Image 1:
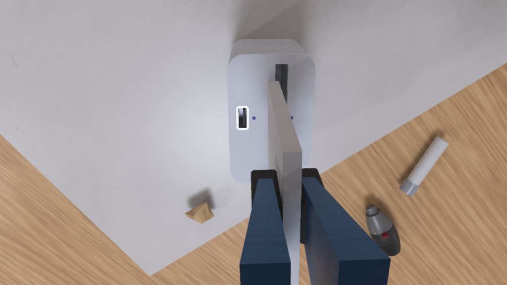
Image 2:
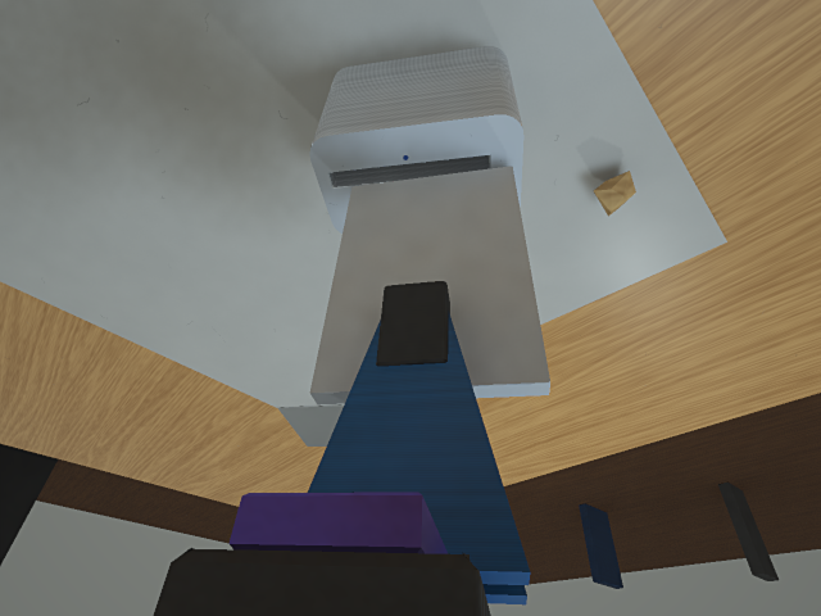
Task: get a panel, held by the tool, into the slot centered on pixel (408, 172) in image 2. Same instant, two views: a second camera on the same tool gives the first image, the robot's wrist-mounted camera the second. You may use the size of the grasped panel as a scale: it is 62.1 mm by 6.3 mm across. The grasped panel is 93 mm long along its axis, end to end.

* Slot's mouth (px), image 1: (280, 117)
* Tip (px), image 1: (273, 133)
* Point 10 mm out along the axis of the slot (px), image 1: (281, 123)
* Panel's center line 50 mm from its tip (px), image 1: (280, 173)
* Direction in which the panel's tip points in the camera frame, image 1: [-0.02, -0.39, 0.92]
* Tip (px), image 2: (430, 183)
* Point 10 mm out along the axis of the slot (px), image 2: (407, 187)
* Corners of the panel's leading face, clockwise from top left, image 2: (352, 186), (512, 165), (512, 179), (356, 199)
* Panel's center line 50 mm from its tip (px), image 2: (428, 275)
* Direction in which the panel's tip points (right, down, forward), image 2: [0.06, -0.77, 0.64]
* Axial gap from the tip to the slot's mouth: 3 mm
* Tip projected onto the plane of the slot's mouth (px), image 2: (430, 178)
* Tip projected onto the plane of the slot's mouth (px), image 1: (273, 131)

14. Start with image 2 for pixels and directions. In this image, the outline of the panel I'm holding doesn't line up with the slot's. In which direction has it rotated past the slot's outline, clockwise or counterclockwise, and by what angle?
Counterclockwise, 2°.

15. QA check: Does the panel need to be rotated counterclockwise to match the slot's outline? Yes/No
No

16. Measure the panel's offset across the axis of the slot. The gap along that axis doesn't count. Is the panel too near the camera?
No

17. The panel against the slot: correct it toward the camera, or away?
toward the camera

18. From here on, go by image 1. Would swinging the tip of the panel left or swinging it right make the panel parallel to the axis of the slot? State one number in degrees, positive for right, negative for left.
0
